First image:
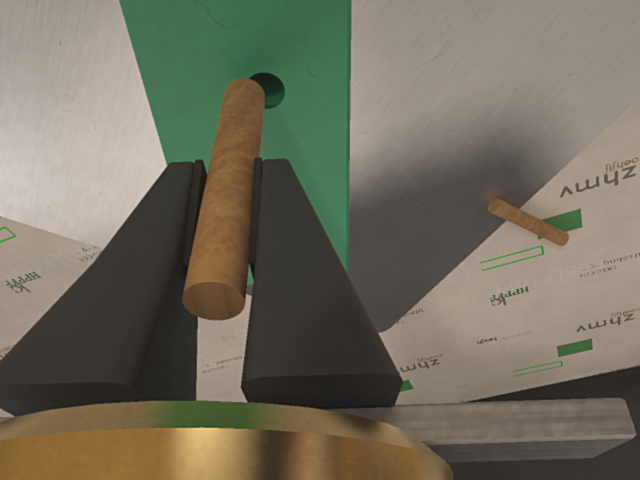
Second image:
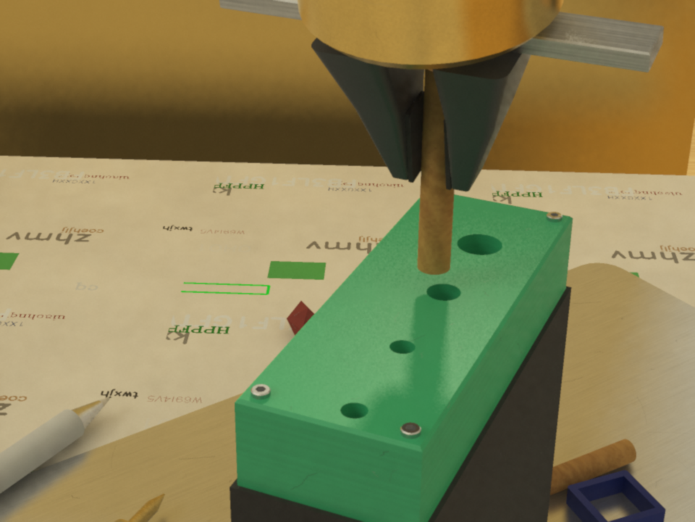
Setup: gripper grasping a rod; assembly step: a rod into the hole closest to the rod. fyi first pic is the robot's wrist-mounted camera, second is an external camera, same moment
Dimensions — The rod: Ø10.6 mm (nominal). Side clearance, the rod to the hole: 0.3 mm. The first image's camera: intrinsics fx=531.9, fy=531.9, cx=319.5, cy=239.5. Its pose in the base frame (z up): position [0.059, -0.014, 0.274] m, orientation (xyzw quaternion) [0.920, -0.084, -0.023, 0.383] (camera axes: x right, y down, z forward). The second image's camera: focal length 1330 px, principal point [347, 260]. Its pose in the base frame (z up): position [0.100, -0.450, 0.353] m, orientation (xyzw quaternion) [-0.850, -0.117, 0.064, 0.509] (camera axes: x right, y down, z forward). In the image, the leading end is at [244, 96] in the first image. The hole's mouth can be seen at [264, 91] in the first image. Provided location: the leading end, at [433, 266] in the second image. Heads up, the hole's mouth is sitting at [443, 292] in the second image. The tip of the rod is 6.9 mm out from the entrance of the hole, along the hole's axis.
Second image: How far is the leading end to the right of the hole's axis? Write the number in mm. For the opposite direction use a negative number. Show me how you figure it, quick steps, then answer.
Leading end at [433, 266], hole at [443, 292]
Gap along the axis ≈ 6.9 mm
Pushed straight in, it lands at [432, 285]
Its miss has a component of 11.2 px left
Scale that way ≈ 3.12 px/mm
Offset = 11.2 / 3.12 = 3.6 mm
=> -3.6
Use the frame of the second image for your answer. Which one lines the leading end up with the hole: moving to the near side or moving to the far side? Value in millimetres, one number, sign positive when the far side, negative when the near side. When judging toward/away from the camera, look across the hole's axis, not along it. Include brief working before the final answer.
The second image: leading end at [433, 266], hole at [443, 292]
The first image: leading end at [244, 96], hole at [264, 91]
Let g be the gap along the axis, d the offset away from the second image's camera, and s the offset to the right in the second image
s ≈ -3.6 mm
In the second image it looks 7.9 mm out along the axis: 0.87 g + 0.49 d = 7.9
In the first image it looks 2.1 mm out along the axis: 0.5 g - 0.76 d - 0.43 s = 2.1
Solving: g = 6.9 mm, d = 3.8 mm
=> -3.8
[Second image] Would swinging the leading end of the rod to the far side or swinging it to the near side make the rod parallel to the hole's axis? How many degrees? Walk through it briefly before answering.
If it were straight, the rod would be seen about 62° from end-on
It's seen about 62° from end-on
Its back end leans 62 - 62 = 0°
=> 0°
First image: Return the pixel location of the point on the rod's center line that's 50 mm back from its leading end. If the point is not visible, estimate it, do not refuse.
[224, 230]
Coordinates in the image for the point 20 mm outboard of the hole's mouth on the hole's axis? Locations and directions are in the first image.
[260, 132]
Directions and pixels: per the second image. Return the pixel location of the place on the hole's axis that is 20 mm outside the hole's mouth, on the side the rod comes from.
[446, 236]
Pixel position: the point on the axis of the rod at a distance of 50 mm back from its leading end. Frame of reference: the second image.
[440, 121]
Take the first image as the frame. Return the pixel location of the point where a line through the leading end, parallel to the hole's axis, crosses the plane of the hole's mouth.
[246, 83]
